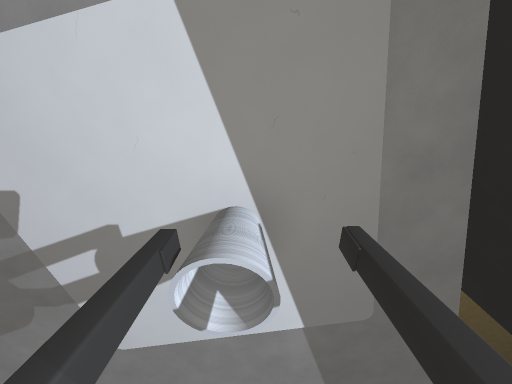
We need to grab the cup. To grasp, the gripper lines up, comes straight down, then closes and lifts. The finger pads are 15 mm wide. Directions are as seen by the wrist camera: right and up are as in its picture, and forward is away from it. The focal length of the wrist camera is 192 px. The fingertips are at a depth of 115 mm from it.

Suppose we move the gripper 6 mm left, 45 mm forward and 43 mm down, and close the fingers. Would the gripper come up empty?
Yes
